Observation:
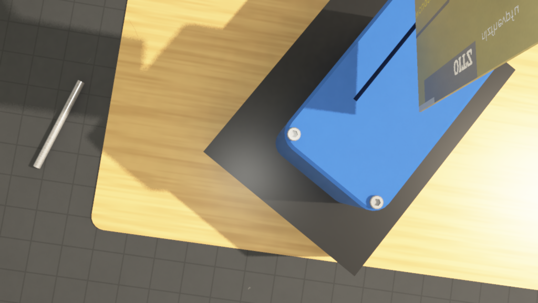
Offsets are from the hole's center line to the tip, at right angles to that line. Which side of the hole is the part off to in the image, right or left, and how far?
Right, 3.9 mm

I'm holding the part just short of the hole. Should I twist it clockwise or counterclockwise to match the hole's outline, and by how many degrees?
Clockwise, 39 degrees.

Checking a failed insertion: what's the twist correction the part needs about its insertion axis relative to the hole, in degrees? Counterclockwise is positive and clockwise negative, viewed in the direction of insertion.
-39°

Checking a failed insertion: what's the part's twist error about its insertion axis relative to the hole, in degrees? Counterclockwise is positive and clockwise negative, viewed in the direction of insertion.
39°

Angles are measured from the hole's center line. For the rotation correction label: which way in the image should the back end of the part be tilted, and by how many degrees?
Right, 4°

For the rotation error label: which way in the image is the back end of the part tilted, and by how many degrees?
Left, 4°

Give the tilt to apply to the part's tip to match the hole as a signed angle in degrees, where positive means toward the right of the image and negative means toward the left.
-4°

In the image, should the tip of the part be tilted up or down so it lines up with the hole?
up

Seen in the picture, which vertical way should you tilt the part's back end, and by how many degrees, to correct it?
Down, 3°

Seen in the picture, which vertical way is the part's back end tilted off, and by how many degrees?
Up, 3°

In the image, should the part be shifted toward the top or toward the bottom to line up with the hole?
Toward the top

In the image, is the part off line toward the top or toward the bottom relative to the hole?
Toward the bottom
